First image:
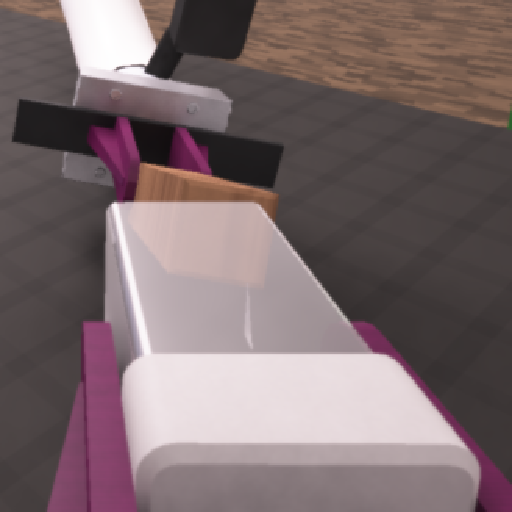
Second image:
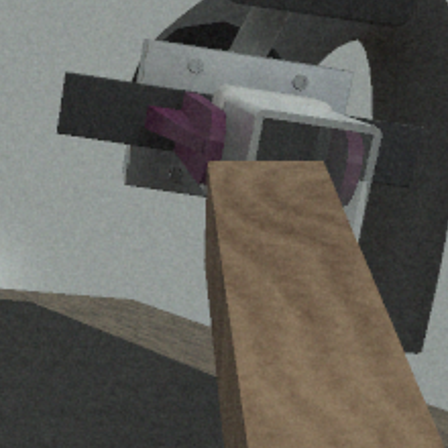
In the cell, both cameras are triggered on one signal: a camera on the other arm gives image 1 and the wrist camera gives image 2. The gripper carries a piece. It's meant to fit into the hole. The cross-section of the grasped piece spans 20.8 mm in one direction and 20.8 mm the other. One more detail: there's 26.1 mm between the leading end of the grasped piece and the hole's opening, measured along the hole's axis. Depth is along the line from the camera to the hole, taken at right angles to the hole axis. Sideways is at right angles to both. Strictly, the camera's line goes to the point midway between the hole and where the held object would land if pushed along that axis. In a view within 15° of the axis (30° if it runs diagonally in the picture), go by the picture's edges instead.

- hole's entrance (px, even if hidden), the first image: [181, 274]
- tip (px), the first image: [224, 234]
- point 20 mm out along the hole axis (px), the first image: [165, 230]
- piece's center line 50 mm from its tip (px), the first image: [184, 210]
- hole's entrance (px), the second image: [307, 180]
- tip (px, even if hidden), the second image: [261, 209]
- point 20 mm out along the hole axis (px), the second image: [329, 196]
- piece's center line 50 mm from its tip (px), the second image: [298, 365]
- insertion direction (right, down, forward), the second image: [0.02, -0.22, 0.97]
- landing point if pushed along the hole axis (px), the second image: [240, 186]
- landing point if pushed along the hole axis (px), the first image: [257, 292]

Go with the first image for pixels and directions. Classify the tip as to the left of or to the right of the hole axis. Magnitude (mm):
right, 11 mm

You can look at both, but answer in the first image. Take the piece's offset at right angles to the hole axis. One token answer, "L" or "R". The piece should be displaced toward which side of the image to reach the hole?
L

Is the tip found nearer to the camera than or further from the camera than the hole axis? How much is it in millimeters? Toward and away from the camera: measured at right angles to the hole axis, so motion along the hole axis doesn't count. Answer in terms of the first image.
further, 9 mm

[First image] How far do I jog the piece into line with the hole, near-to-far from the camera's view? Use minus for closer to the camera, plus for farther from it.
-9 mm

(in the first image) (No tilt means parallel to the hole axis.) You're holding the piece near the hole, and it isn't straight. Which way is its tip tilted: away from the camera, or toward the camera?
toward

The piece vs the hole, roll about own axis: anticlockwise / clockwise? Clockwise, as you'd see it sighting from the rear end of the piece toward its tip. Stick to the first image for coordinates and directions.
anticlockwise

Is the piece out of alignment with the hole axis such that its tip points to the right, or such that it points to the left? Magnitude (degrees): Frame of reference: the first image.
right, 6 degrees

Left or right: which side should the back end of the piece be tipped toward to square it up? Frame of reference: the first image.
Right

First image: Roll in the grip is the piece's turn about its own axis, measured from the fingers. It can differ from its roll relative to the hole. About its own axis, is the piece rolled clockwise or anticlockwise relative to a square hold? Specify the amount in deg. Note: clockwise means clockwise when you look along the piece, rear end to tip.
0 degrees

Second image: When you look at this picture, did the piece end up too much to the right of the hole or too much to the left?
left

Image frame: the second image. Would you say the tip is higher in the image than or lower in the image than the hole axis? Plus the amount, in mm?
lower, 1 mm
